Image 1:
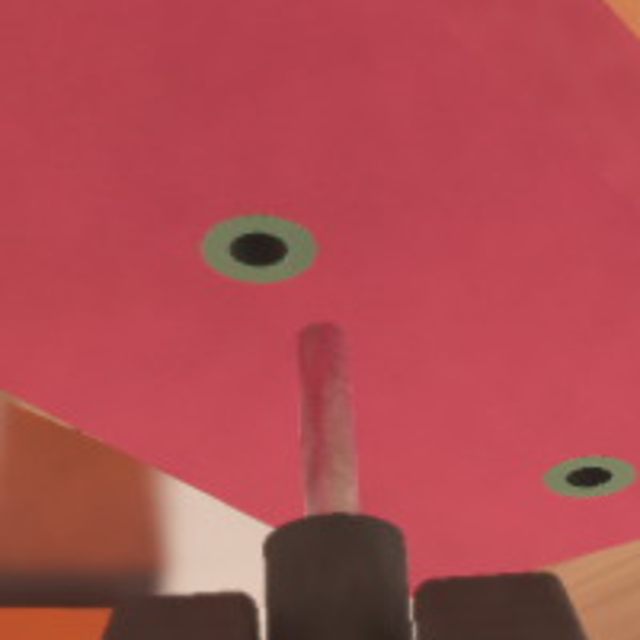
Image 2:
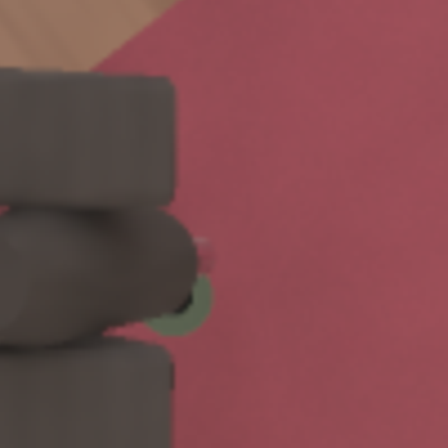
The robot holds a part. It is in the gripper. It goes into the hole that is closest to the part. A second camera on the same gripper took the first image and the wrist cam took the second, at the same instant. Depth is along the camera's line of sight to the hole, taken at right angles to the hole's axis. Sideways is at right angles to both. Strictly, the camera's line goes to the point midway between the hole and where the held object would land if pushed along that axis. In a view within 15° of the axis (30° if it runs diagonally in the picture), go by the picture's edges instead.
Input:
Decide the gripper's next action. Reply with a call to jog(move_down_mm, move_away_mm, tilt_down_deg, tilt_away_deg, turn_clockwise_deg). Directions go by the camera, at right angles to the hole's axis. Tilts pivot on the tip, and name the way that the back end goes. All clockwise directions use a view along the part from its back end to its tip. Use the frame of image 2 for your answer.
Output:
jog(2.7, 5.6, 3, 0, 0)

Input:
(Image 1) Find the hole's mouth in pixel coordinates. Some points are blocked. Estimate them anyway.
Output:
x=258, y=249

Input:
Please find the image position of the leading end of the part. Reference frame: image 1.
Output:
x=321, y=331

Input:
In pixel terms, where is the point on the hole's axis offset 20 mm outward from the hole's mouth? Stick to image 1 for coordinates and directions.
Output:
x=251, y=485

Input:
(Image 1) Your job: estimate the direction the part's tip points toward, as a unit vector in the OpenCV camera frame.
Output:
[-0.03, -0.86, 0.51]

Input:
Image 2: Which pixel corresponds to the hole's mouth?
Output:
x=172, y=294

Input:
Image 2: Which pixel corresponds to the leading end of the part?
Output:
x=199, y=256

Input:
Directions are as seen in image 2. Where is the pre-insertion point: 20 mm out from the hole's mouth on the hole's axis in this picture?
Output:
x=113, y=319

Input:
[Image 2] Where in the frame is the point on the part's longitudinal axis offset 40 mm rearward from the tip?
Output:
x=55, y=274

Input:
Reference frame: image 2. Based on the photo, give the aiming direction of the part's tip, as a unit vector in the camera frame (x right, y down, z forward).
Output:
[0.28, 0.02, 0.96]

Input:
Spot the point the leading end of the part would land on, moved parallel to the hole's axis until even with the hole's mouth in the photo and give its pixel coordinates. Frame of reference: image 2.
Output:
x=211, y=252

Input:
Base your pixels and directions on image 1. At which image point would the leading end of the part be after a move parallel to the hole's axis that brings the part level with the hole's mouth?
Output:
x=321, y=278
